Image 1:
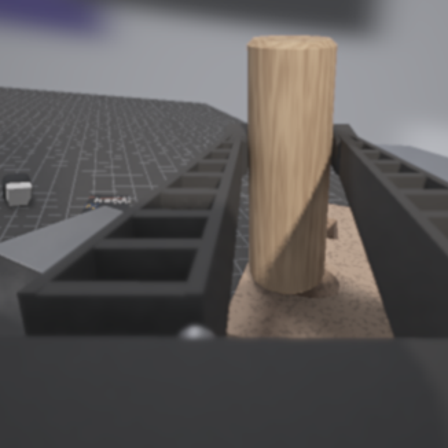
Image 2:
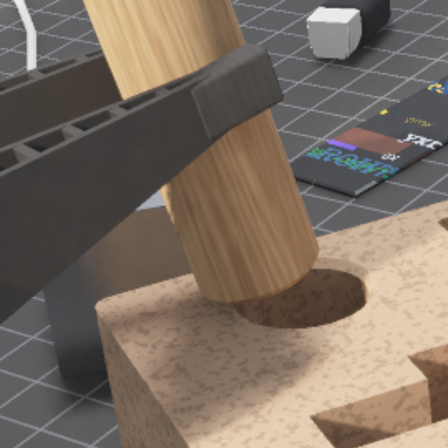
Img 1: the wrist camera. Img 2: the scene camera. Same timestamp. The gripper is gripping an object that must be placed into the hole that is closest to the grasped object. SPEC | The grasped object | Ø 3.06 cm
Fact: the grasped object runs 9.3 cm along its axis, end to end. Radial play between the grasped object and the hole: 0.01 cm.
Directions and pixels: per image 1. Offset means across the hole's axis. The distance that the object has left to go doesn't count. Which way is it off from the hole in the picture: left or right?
Left
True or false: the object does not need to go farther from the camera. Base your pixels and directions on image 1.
False
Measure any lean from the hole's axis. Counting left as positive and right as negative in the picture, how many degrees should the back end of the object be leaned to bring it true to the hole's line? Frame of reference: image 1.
-5°
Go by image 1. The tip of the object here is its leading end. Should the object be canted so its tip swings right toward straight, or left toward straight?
Left
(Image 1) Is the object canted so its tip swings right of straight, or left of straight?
Right
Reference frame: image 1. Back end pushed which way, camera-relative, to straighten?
Away from the camera.
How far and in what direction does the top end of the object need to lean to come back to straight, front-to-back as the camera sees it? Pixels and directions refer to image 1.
11° away from the camera
